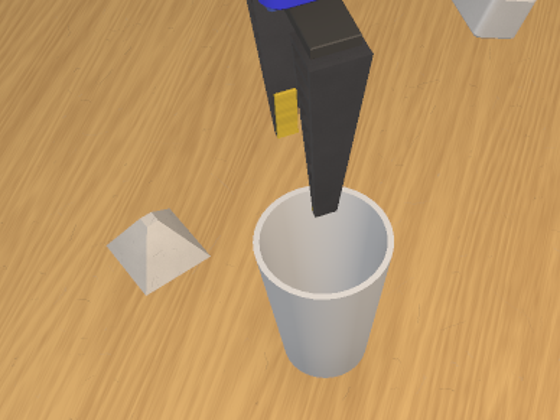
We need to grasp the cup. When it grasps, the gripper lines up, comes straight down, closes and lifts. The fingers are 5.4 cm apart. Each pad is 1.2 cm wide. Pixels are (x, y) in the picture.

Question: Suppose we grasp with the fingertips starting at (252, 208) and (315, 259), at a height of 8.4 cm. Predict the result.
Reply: It's held firmly, and lifts cleanly.
